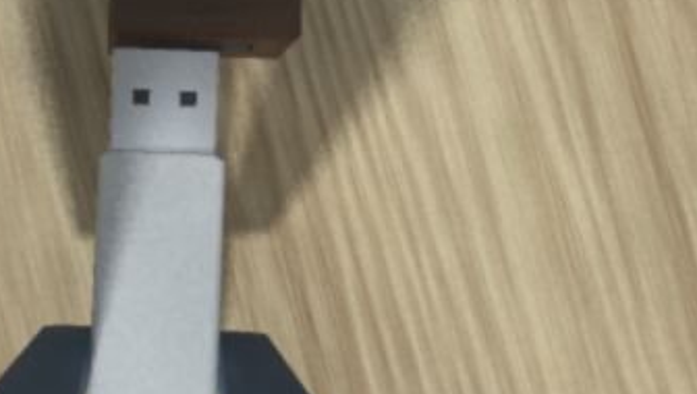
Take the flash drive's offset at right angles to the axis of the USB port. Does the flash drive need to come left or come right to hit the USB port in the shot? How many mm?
Right, 4.0 mm
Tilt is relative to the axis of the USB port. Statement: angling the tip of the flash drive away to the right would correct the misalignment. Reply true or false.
false
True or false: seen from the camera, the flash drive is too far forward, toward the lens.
True
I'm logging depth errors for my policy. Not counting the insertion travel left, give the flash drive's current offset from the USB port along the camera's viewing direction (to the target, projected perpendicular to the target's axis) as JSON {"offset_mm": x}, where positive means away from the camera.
{"offset_mm": -4.5}
